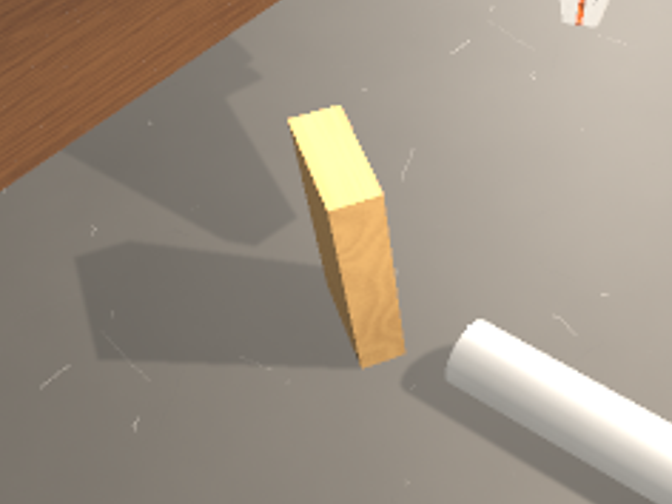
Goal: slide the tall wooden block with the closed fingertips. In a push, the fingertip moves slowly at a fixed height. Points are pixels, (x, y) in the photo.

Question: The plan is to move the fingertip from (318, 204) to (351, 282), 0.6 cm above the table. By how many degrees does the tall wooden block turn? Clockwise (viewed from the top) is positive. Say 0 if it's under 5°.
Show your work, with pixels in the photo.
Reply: In the photo, it goes mostly down.
The center of mass is at (351, 246). Projected to the push's height, it's at (363, 310).
The push's line passes through the center of mass.
Pushing down, through the center of mass, slides it with almost no turn.
Answer: 0
